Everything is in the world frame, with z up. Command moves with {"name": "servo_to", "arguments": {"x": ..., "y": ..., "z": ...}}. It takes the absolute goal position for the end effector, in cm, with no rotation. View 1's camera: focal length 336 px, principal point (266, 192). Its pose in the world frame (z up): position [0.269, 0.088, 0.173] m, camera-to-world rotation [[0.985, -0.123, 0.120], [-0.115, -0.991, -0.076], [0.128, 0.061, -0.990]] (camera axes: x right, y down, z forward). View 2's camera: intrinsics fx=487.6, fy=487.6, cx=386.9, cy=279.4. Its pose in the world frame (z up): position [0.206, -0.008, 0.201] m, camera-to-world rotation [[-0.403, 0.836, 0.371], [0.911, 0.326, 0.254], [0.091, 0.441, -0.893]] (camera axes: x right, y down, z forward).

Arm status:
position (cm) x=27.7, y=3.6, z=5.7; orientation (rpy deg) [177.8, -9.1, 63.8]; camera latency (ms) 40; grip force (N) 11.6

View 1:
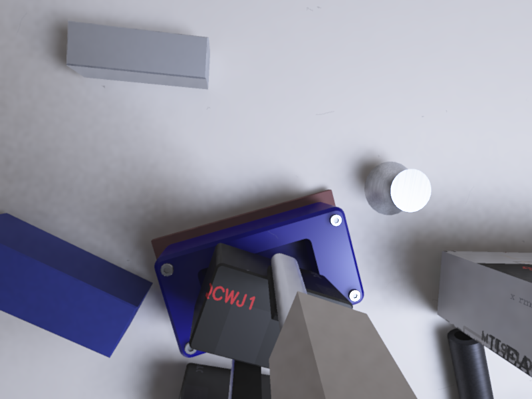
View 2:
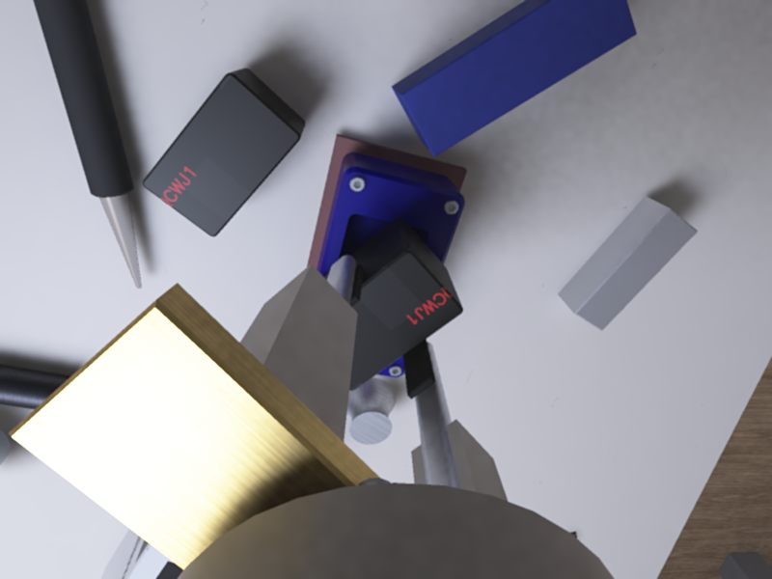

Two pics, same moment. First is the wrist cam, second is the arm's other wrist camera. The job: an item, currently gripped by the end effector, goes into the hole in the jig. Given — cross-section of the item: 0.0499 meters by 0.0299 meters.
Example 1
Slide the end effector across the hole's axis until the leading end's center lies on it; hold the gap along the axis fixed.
{"name": "servo_to", "arguments": {"x": 27.8, "y": 3.7, "z": 5.7}}

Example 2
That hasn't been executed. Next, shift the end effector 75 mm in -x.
{"name": "servo_to", "arguments": {"x": 20.2, "y": 3.6, "z": 5.7}}
